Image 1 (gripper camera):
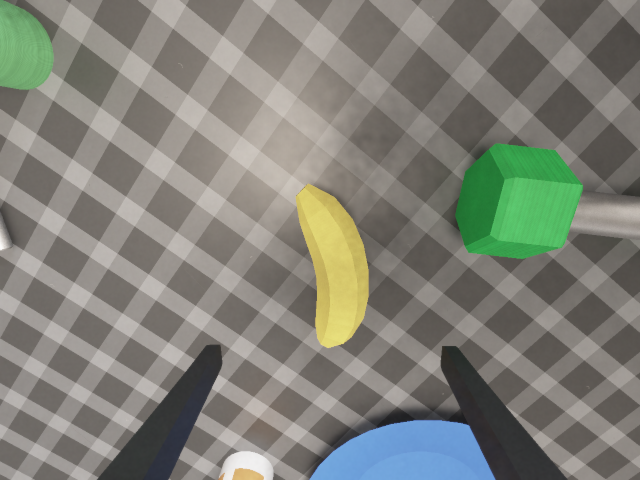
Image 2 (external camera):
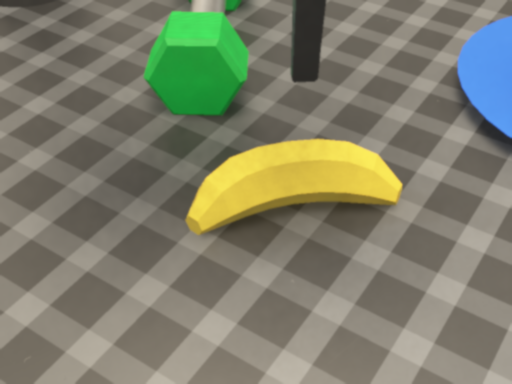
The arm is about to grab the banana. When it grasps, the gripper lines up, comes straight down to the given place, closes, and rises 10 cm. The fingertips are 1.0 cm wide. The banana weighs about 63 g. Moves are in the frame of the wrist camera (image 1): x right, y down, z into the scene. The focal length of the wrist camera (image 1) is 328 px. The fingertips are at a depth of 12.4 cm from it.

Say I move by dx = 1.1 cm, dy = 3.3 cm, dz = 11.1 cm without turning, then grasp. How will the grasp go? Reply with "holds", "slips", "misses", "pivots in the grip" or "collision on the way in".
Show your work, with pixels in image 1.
Open fingertips: [282, 346] and [398, 347]
Their height above the table: 0.9 cm
Way in: clear.
The fingers overlap it by 0.6 cm from their tips.
They meet a corner or a slope.
That's too steep for friction to hold.
Answer: slips

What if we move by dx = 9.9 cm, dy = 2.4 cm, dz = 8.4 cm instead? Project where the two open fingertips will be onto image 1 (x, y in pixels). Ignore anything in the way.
[416, 346] and [549, 347]

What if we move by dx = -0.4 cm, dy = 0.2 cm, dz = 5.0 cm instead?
[241, 324] and [397, 325]
